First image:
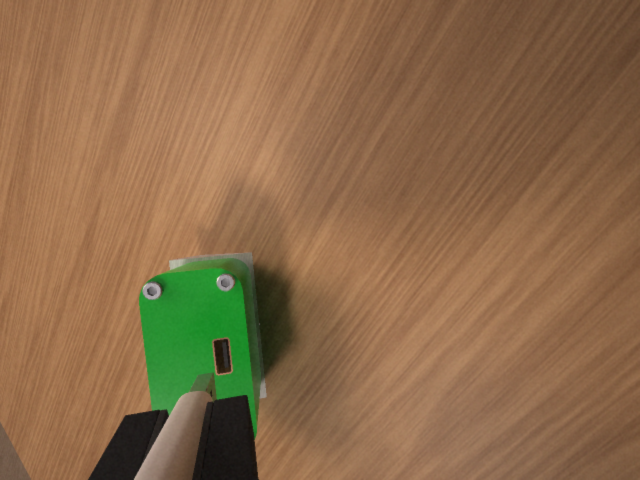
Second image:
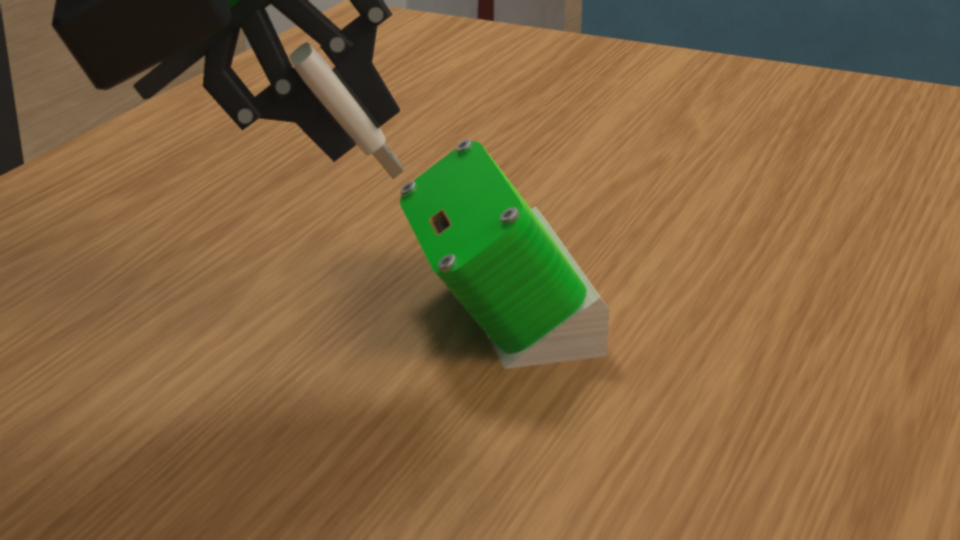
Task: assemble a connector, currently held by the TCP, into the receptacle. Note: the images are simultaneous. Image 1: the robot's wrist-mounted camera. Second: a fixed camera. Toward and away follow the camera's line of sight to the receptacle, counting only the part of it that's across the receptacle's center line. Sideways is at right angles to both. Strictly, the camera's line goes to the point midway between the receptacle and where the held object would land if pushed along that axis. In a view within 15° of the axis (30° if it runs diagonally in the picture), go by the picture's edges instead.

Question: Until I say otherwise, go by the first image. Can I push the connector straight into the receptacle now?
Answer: Yes. It's lined up and straight, so guide it straight in.
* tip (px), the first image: (208, 393)
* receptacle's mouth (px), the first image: (222, 356)
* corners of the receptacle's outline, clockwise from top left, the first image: (213, 340), (227, 338), (231, 371), (217, 374)
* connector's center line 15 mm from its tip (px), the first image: (194, 428)
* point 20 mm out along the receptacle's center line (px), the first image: (211, 383)
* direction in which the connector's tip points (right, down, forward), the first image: [-0.15, -0.03, 0.99]
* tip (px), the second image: (395, 168)
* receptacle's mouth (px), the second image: (440, 222)
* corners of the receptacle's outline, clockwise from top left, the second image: (430, 219), (442, 210), (450, 225), (438, 234)
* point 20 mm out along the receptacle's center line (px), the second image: (405, 180)
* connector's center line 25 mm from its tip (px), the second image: (349, 112)
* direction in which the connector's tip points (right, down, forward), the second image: [0.55, 0.67, 0.50]
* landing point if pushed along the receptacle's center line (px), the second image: (439, 222)
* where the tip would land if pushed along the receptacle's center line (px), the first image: (223, 355)
